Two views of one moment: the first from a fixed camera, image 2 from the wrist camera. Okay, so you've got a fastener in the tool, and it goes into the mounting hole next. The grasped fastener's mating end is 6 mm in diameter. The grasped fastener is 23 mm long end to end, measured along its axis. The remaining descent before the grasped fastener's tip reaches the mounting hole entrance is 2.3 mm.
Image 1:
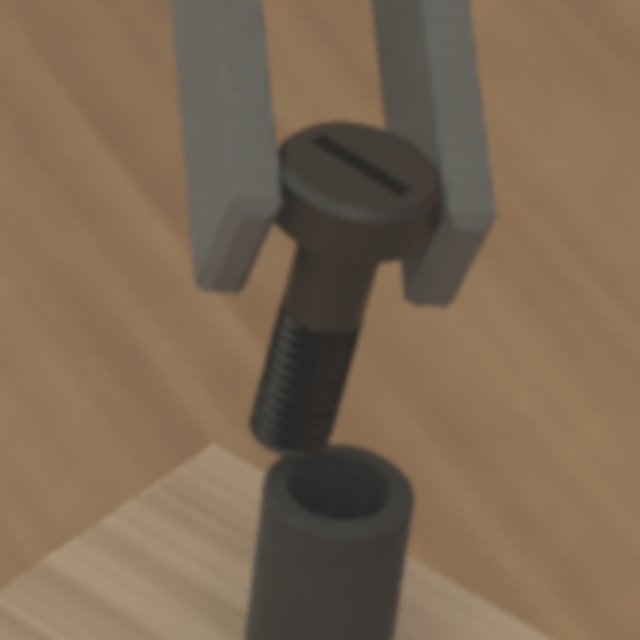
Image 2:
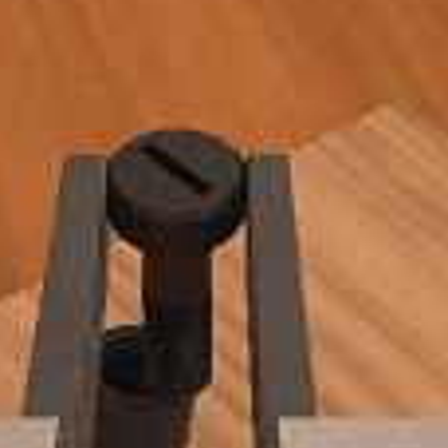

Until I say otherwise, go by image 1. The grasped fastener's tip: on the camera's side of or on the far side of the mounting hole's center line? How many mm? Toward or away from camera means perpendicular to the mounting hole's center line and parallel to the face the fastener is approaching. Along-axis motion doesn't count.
2.3 mm to the far side

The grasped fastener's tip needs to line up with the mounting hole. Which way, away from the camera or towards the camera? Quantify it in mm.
2.3 mm towards

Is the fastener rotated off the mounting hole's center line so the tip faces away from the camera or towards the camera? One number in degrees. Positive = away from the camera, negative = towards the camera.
-1.7

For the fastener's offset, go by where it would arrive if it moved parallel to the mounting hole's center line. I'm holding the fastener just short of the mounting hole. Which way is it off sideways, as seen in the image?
Left.

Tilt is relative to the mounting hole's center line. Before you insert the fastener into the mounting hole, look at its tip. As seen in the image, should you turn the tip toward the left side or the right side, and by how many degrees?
The right side, 6.4 degrees

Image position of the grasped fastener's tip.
(289, 433)

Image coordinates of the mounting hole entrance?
(339, 487)

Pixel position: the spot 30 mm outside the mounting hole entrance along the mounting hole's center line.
(386, 133)

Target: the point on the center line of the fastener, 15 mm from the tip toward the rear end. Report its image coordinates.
(335, 261)

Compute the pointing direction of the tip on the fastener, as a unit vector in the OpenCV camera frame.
[-0.12, 0.75, 0.64]

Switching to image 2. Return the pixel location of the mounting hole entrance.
(138, 365)

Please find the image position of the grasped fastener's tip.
(177, 376)

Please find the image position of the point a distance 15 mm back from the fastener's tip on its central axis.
(176, 244)

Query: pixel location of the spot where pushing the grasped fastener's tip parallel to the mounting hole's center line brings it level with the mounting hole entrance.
(174, 395)

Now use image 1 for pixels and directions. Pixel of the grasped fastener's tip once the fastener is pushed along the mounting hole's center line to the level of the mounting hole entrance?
(285, 459)

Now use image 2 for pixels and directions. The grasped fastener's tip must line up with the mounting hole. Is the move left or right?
left

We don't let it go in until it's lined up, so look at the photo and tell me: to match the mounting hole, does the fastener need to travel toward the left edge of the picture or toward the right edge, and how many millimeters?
Toward the left edge, 3.5 mm
